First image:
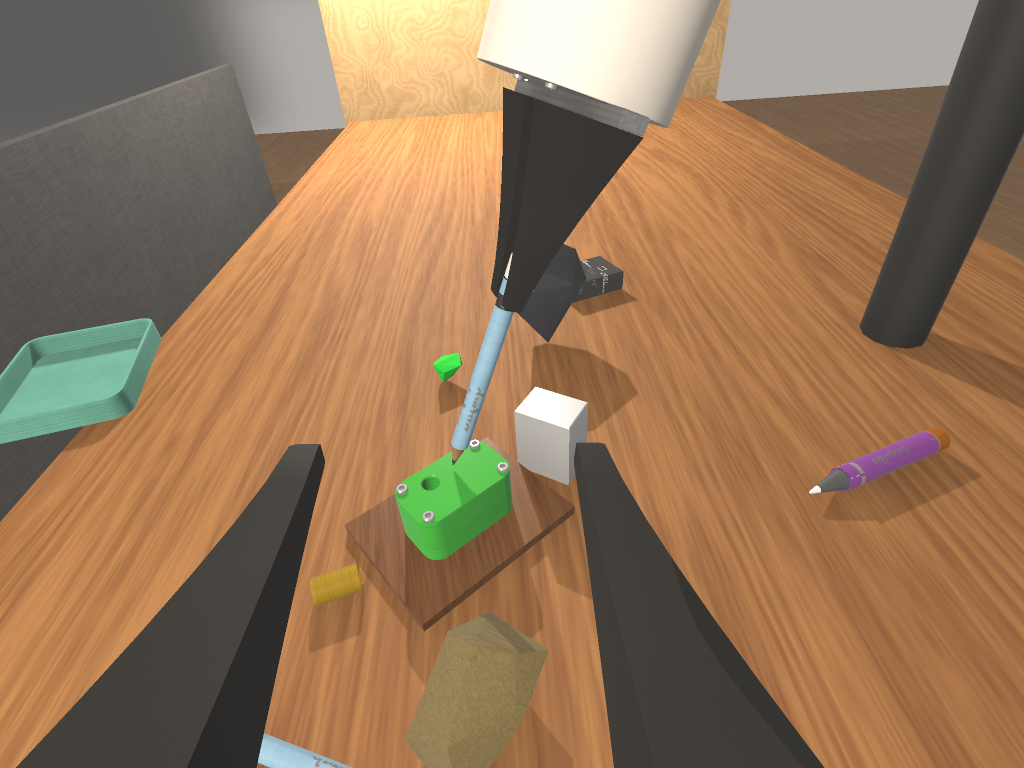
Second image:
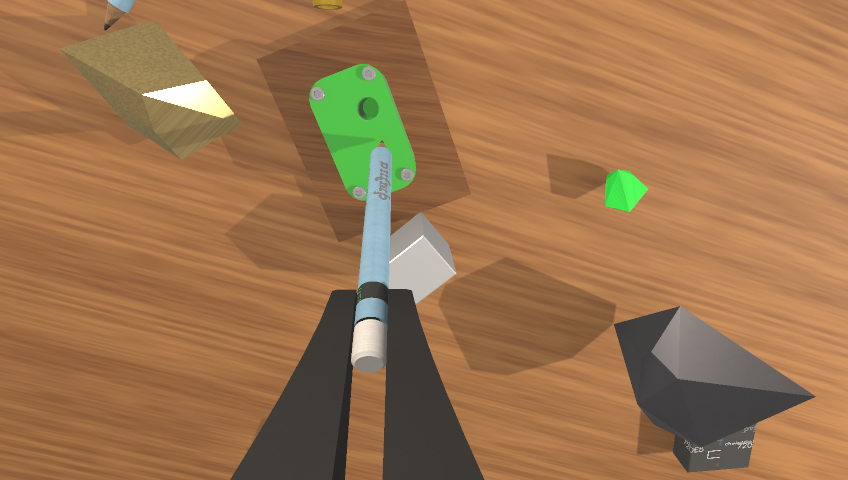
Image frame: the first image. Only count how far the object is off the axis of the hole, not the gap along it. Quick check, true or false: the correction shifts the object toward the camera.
True

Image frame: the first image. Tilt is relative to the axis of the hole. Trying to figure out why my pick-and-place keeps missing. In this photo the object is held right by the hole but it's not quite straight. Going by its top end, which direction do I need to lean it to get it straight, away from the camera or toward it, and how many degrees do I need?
Toward the camera, 4°

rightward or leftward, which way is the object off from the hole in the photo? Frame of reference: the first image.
rightward

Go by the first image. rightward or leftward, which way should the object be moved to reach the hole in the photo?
leftward

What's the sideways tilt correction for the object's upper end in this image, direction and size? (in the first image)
Left, 22°

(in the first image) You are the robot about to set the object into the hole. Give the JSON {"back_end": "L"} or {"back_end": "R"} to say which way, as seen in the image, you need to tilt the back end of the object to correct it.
{"back_end": "L"}

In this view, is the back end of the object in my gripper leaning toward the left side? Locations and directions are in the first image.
No
